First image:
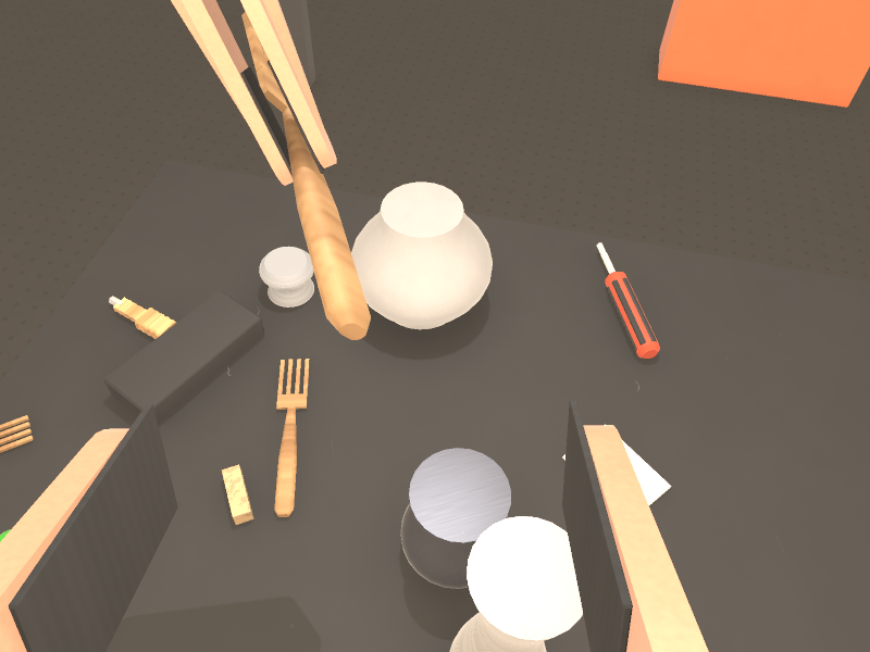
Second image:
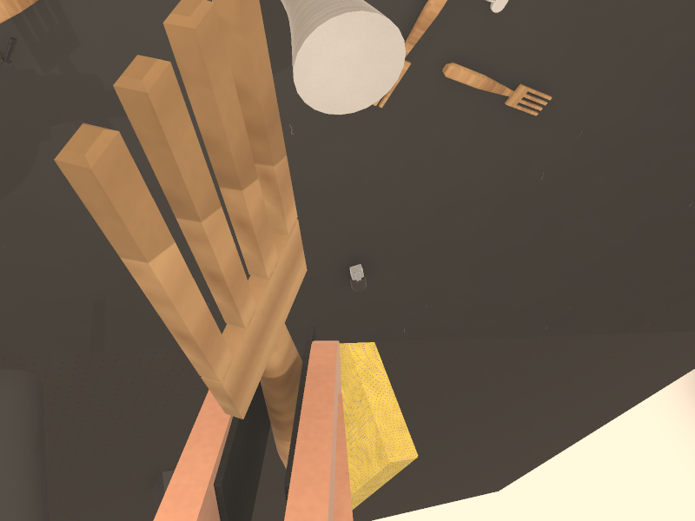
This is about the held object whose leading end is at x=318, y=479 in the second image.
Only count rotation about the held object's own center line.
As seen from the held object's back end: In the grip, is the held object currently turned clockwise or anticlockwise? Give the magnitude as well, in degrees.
clockwise, 18°
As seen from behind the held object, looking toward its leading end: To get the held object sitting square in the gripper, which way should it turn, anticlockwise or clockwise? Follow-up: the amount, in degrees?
anticlockwise, 18°
